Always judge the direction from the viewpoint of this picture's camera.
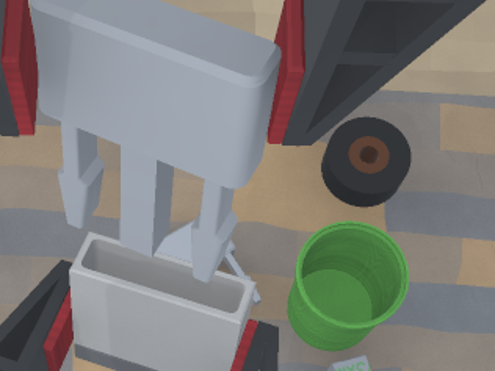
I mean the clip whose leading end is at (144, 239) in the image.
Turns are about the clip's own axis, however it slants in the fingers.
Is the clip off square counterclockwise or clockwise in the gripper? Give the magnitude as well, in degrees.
26° clockwise

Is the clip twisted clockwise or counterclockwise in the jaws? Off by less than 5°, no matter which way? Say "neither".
Clockwise
